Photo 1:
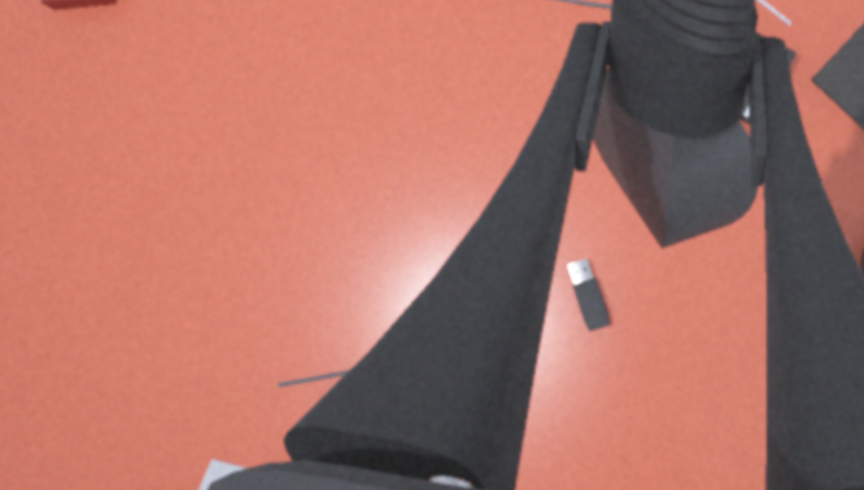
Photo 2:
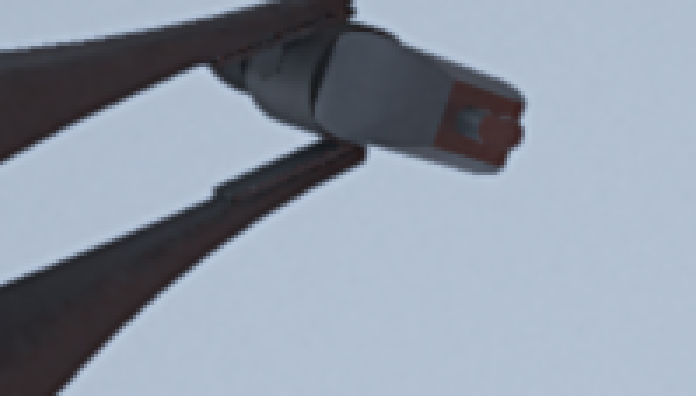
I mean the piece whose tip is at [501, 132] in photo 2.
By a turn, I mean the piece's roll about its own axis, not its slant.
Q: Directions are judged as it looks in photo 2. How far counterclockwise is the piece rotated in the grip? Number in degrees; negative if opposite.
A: -31
